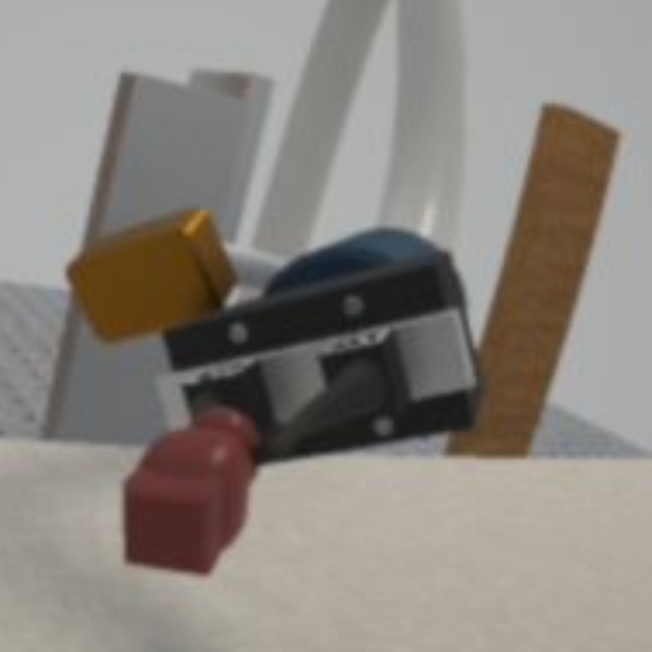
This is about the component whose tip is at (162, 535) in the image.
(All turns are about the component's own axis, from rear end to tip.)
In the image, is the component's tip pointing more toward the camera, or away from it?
Toward
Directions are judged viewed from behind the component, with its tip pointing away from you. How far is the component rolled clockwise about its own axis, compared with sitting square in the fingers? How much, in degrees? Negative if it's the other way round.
-18.5
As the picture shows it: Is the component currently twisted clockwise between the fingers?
Yes
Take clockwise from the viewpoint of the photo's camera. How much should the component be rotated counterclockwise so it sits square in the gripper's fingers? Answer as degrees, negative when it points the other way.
18.5
